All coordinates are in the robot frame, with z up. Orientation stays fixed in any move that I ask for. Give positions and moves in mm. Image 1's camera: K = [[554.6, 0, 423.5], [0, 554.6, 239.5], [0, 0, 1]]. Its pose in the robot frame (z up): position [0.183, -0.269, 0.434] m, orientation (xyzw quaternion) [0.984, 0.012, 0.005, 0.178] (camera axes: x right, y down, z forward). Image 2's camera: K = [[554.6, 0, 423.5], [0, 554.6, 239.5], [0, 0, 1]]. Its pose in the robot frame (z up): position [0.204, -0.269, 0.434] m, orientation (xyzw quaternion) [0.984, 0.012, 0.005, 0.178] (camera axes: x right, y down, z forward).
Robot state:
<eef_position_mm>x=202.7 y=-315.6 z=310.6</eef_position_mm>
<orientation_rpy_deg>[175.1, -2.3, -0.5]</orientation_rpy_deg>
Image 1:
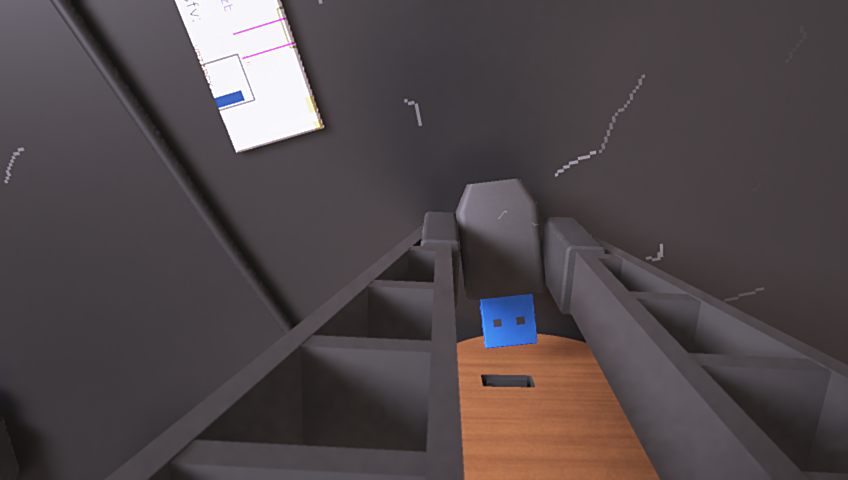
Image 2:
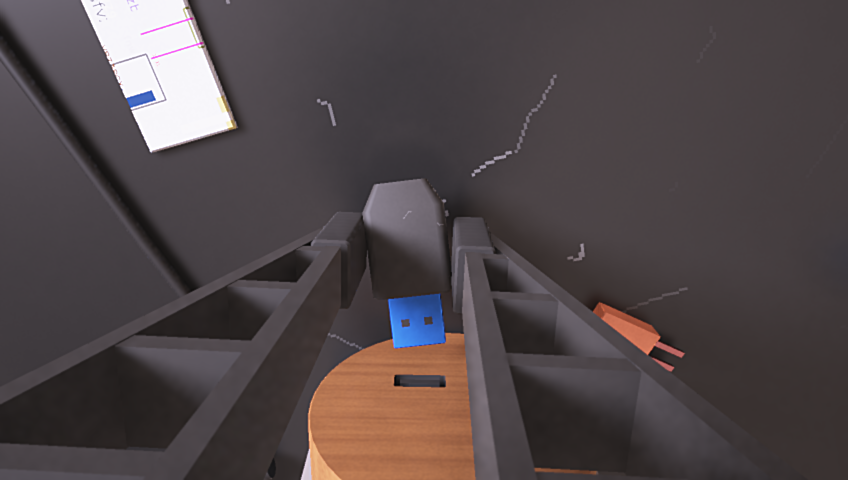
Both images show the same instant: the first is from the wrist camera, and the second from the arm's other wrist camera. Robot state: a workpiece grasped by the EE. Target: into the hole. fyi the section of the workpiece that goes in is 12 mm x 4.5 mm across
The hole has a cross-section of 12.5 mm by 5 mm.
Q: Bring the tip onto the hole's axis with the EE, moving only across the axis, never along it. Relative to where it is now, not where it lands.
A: x=0.1 y=0.0 z=-0.1
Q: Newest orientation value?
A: [175.1, -2.3, -0.5]
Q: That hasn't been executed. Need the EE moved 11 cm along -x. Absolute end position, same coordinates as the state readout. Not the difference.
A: x=92.7 y=-315.6 z=310.6
